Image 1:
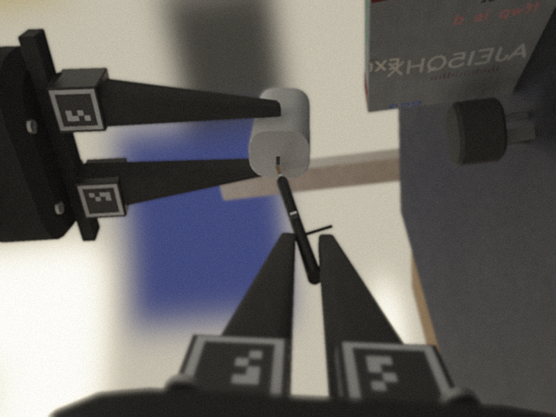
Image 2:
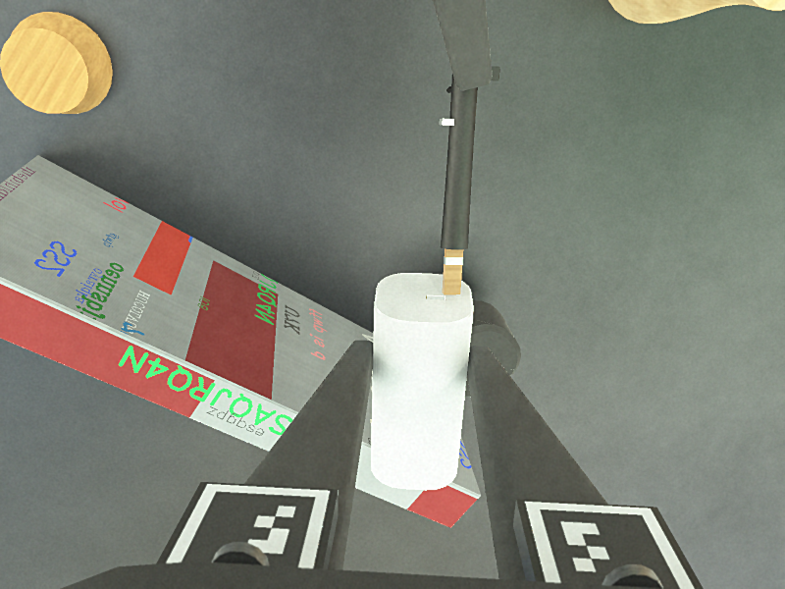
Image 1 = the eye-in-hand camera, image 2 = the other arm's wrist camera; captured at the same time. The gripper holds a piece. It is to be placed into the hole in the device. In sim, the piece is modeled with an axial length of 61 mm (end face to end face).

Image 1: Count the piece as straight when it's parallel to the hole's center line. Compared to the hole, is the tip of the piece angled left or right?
Left.
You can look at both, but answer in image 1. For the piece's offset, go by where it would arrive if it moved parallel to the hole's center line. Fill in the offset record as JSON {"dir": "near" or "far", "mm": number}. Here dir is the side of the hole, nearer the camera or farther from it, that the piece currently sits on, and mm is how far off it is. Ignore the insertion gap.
{"dir": "far", "mm": 3.2}
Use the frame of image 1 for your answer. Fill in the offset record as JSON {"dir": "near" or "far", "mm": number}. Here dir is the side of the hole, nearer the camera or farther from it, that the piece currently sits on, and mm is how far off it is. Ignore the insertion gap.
{"dir": "far", "mm": 3.2}
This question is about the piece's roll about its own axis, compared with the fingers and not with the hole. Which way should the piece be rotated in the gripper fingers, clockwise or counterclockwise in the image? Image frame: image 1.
Clockwise
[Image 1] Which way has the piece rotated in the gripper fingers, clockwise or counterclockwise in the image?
Counterclockwise
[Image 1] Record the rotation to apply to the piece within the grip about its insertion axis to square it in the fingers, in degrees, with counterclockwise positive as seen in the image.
-14.2°
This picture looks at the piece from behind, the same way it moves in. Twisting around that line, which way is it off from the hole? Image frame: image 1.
Counterclockwise.
